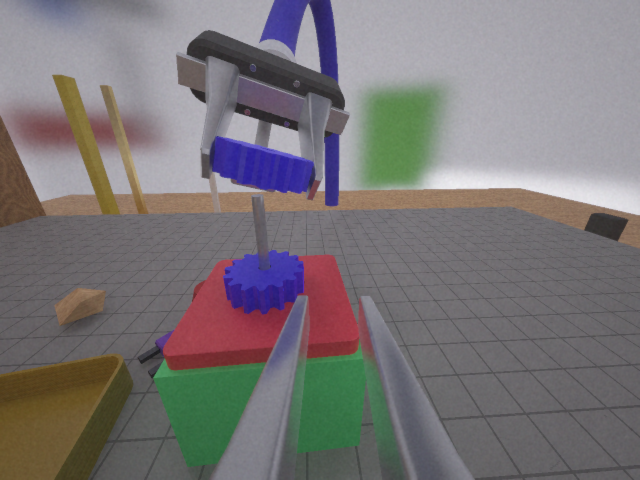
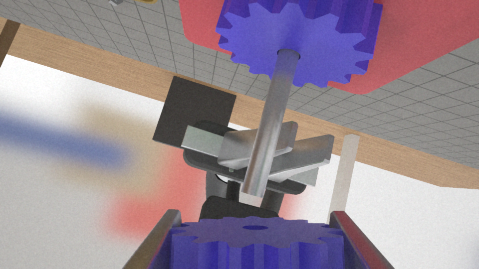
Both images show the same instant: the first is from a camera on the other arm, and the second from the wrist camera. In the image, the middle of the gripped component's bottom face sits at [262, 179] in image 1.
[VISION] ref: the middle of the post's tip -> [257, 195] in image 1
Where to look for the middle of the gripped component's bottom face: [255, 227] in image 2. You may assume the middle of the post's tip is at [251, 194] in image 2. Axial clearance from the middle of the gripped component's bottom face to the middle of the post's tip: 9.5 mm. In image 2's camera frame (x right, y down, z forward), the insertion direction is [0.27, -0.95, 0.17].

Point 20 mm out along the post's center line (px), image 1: [253, 159]
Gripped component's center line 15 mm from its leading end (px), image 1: [267, 152]
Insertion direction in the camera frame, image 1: [0.00, 0.93, 0.37]
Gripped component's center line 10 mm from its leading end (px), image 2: [255, 261]
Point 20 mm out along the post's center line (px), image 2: [234, 261]
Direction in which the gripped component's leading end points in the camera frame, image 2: [0.00, -0.99, 0.17]
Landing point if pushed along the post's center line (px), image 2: [262, 197]
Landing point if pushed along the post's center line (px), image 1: [263, 196]
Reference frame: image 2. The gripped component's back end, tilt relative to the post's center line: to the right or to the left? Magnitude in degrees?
Right, 15.2 degrees
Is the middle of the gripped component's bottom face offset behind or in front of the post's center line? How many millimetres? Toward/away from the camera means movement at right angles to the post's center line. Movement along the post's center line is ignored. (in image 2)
Hard to tell from this view: probably between 4.0 mm in front and 8.0 mm behind. A closer look or another angle would help.
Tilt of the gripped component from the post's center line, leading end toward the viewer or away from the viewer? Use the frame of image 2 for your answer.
Toward
